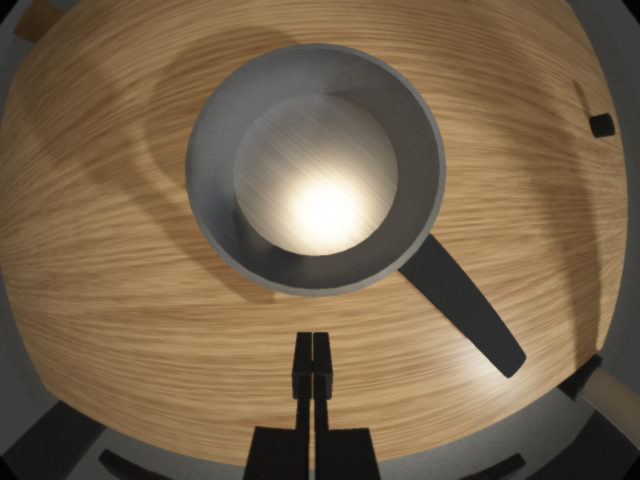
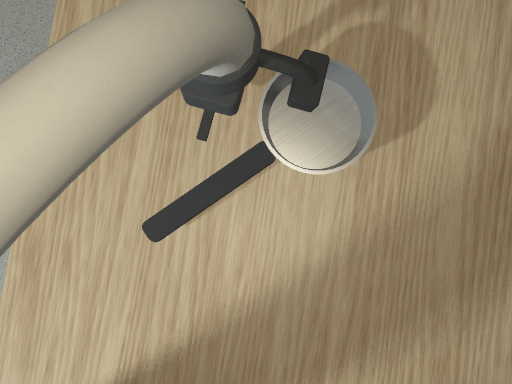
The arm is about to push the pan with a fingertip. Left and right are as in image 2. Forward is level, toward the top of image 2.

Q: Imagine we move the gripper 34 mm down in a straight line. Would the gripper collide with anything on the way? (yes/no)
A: yes
